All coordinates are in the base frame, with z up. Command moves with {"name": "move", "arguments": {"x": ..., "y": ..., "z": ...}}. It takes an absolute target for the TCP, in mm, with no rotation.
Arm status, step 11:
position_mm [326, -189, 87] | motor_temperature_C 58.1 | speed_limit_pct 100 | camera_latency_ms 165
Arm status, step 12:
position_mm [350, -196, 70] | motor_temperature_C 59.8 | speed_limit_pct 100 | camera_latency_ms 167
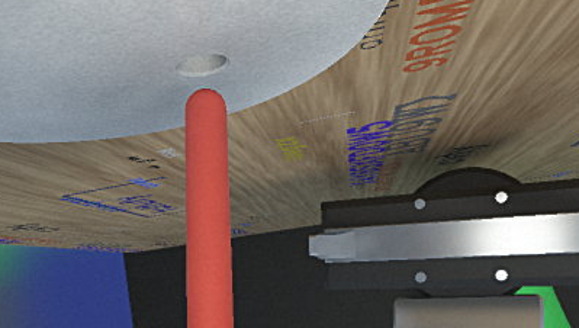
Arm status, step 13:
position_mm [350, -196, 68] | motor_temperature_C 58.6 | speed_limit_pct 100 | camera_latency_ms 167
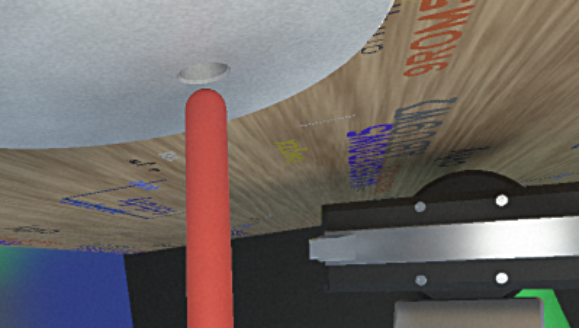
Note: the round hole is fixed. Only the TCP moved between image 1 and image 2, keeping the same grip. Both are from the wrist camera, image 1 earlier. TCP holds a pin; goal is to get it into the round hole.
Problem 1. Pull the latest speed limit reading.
100%
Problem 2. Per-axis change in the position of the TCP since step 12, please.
[0, 0, -2]
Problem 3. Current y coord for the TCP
-196 mm
